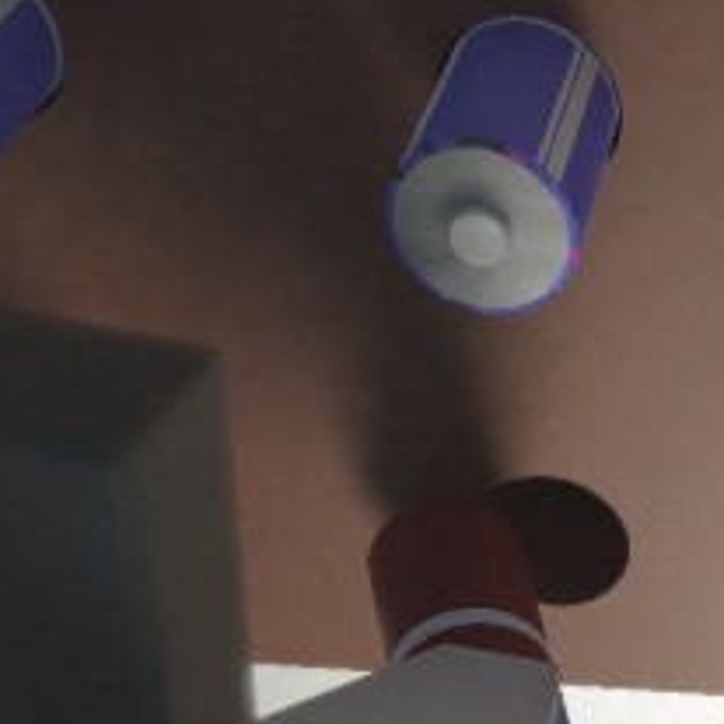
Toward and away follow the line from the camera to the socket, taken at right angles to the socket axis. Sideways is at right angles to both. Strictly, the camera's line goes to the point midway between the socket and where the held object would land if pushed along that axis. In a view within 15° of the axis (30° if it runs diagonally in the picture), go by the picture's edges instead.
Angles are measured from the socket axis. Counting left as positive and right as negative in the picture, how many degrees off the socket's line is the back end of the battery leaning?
-16.6°
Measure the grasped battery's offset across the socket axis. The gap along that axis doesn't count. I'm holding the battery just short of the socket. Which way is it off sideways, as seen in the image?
Left.
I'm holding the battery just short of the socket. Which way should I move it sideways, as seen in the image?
Right.
